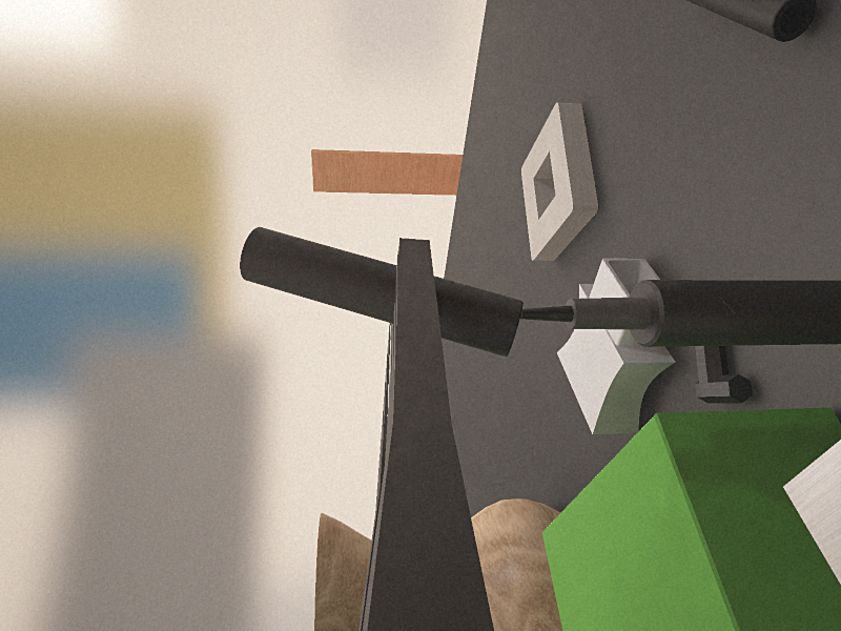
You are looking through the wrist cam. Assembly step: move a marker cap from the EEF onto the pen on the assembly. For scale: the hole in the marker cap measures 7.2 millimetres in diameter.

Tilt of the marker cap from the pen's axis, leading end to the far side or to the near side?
near side
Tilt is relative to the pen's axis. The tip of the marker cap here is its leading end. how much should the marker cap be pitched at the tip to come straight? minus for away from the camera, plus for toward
-14°
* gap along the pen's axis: 2.1 mm
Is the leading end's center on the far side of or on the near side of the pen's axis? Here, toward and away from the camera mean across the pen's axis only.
near side
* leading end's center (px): (515, 329)
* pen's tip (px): (520, 314)
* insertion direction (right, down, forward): [0.99, -0.01, 0.13]
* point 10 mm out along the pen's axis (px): (469, 314)
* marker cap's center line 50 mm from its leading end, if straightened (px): (236, 331)
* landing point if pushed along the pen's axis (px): (525, 329)
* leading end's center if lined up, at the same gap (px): (510, 314)
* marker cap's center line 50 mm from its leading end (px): (266, 257)
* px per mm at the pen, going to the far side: 1.7
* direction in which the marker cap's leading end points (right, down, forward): [0.95, 0.28, -0.11]
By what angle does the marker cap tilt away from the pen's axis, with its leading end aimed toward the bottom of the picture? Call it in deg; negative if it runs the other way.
+17
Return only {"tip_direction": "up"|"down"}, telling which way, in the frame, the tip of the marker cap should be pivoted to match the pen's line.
{"tip_direction": "up"}
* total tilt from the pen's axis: 22 degrees
